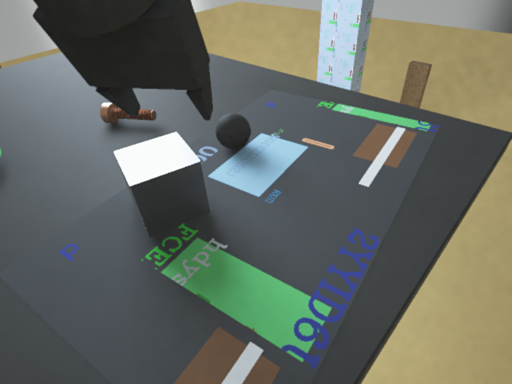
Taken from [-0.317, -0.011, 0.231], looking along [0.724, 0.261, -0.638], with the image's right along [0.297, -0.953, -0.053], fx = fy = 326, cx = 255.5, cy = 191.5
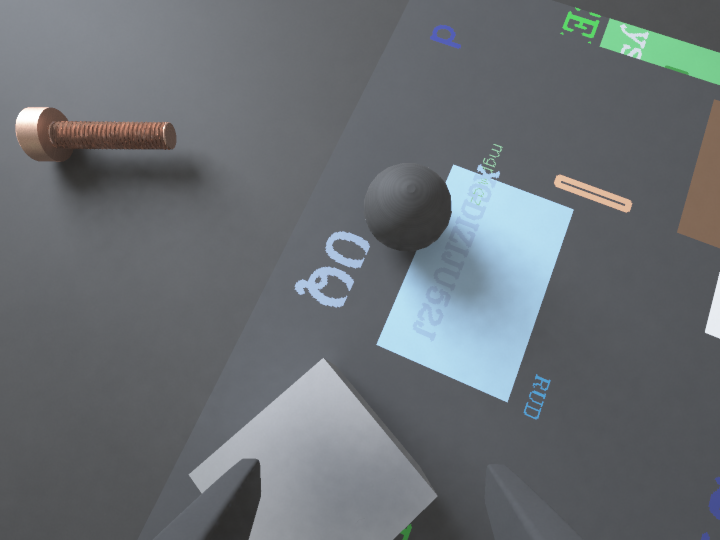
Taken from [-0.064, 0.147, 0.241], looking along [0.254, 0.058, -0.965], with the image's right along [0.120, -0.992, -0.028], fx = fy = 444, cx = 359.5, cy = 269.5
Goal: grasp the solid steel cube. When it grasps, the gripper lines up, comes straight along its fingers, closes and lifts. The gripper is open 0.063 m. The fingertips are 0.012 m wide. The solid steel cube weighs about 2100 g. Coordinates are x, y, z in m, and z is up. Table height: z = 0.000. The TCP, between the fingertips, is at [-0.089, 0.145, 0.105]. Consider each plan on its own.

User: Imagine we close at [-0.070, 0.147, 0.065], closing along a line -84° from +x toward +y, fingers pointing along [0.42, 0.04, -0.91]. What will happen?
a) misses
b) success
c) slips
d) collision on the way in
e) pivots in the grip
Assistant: d

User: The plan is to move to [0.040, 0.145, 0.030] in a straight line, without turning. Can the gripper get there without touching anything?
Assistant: Yes

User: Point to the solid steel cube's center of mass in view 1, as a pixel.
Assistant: [163, 182]

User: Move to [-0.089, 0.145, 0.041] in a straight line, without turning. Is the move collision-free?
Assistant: No

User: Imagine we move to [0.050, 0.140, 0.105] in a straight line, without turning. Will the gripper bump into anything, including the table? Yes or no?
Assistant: No
